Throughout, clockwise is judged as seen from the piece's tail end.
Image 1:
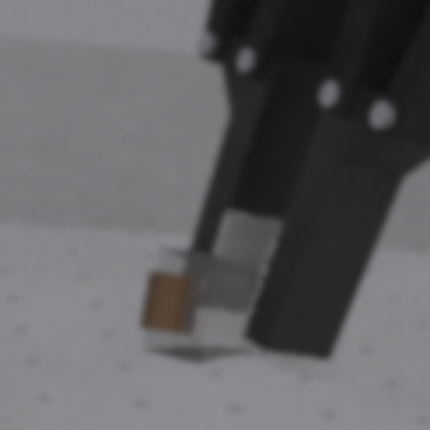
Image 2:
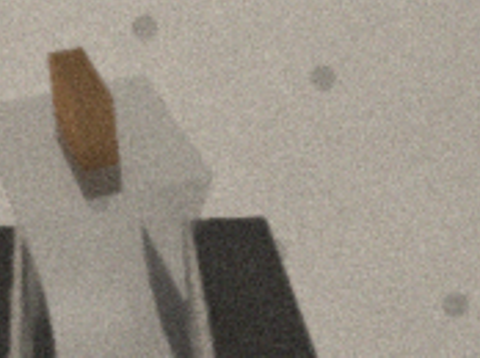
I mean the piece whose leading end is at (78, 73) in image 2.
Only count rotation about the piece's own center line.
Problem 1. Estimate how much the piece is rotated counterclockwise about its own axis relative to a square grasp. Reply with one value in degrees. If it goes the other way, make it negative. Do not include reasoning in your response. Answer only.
-14
